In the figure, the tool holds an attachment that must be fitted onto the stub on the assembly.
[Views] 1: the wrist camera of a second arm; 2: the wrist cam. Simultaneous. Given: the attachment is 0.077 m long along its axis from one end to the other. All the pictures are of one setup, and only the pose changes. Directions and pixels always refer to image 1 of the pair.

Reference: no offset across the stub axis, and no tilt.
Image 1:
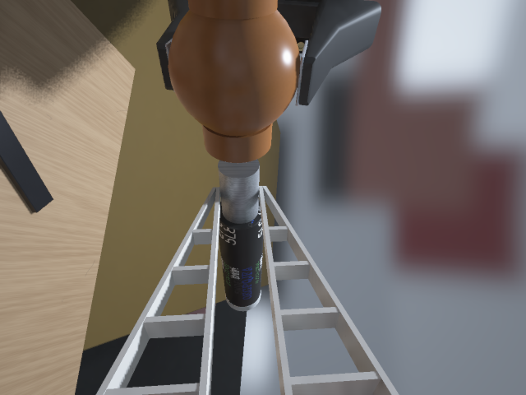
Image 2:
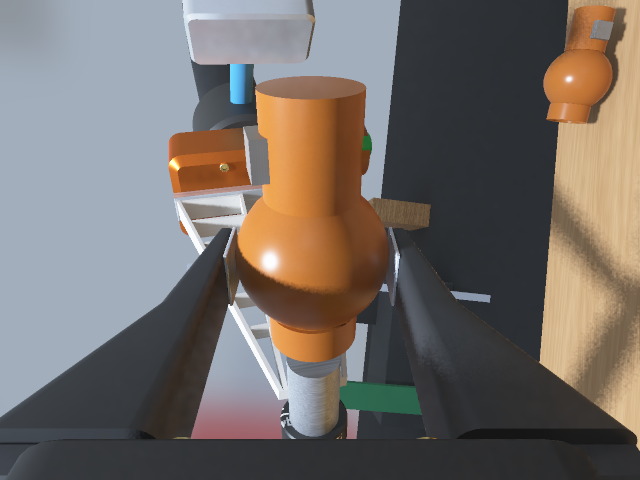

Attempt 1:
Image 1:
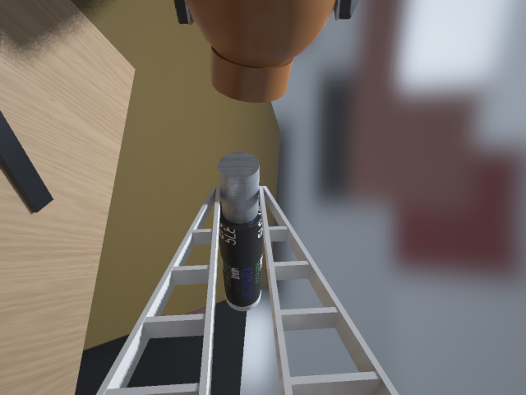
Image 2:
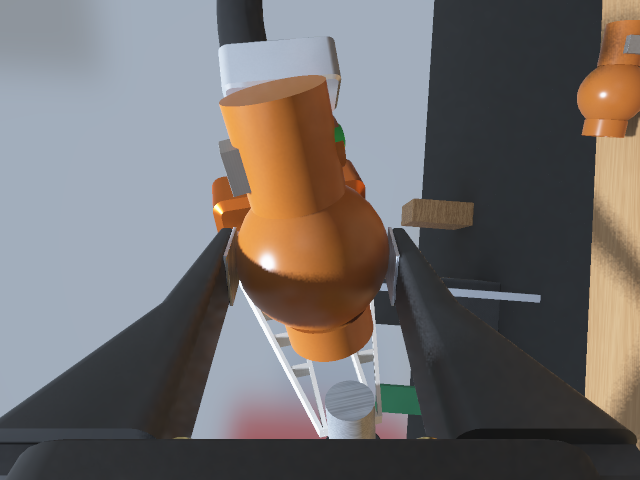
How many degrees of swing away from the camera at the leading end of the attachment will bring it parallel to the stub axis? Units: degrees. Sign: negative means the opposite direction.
-1.7
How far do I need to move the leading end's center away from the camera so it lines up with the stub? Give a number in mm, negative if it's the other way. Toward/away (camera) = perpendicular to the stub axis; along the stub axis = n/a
-1.5
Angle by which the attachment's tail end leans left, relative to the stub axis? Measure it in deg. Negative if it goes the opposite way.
-6.5
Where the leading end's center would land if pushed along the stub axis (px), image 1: (249, 162)
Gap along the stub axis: 35.9 mm

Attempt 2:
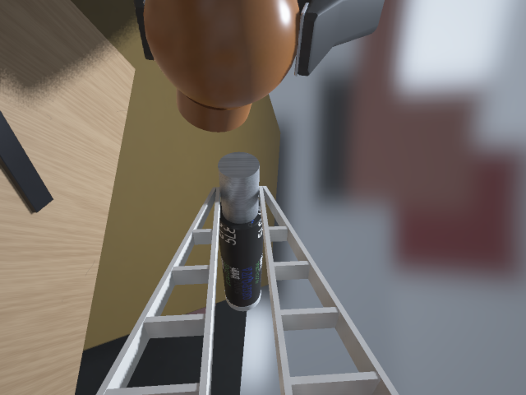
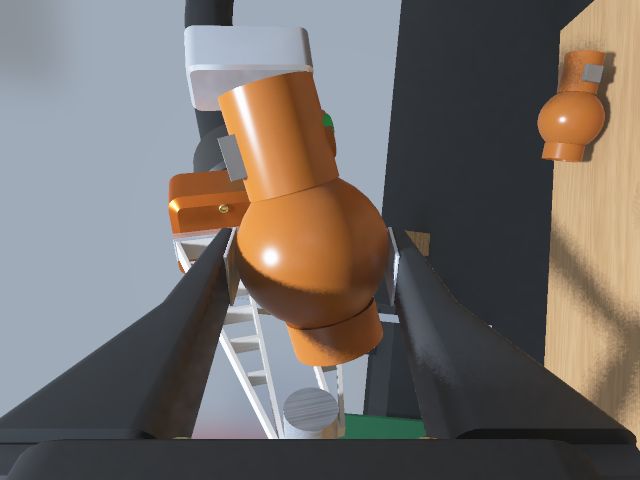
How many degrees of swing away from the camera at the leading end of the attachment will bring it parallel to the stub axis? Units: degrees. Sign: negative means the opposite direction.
-18.7
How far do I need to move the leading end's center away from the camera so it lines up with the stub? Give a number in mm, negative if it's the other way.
-2.7
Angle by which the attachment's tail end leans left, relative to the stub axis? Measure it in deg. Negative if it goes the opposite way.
-10.5
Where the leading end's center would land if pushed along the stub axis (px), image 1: (219, 161)
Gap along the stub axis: 27.7 mm

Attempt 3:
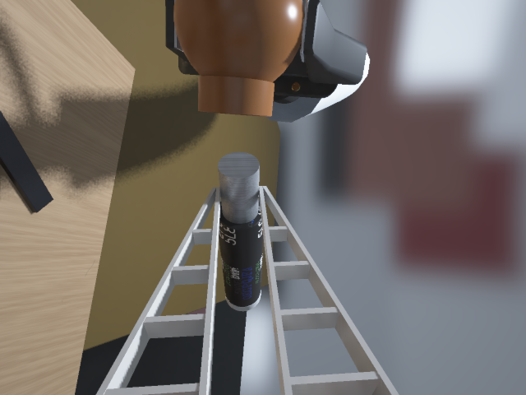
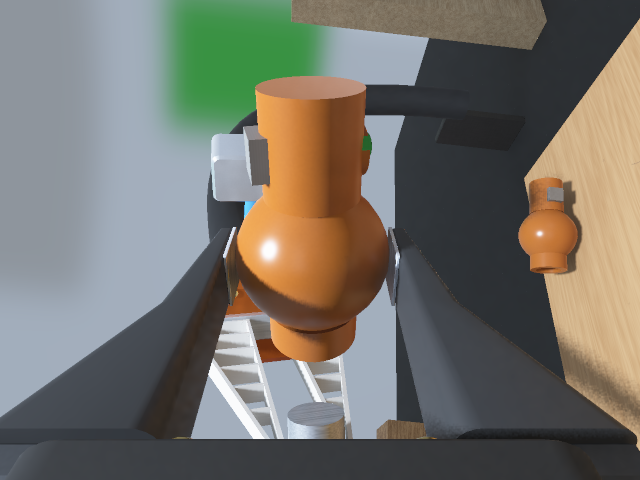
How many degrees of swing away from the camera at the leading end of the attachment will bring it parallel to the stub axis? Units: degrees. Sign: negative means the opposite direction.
+28.5
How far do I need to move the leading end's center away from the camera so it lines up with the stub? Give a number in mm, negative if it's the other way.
+2.1
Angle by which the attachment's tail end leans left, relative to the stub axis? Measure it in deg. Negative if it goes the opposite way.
-5.4
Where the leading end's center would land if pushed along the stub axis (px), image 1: (237, 167)
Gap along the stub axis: 25.9 mm
